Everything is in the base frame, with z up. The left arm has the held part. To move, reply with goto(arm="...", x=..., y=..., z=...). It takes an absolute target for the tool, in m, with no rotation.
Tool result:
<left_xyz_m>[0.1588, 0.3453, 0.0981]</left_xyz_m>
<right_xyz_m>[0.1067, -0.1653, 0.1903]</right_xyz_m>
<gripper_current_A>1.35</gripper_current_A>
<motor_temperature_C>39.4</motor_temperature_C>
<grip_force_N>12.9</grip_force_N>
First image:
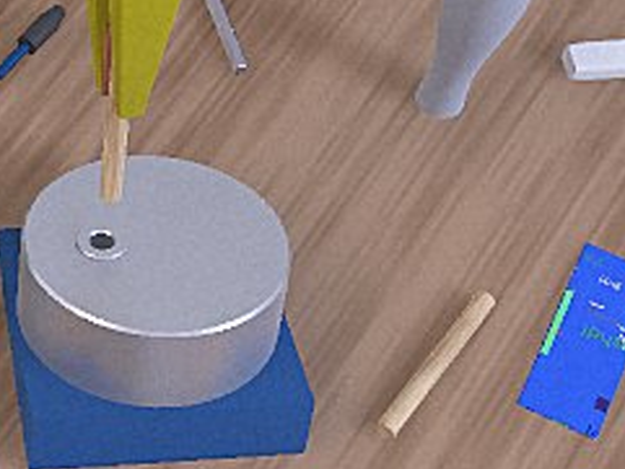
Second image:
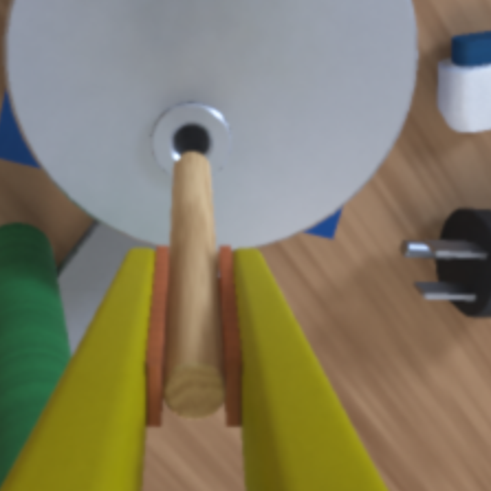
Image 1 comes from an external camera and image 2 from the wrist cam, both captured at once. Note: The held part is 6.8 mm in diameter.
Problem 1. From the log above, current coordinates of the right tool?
[0.1067, -0.1653, 0.1903]
